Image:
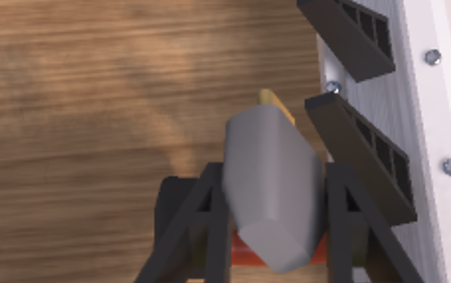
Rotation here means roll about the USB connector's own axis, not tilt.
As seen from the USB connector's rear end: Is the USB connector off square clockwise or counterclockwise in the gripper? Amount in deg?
30.4° counterclockwise
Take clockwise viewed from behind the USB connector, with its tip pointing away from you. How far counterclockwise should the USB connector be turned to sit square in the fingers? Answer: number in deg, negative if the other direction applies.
-30.4
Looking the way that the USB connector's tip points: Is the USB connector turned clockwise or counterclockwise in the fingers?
Counterclockwise
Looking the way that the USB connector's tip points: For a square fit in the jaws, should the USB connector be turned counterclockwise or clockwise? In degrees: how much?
30.4° clockwise
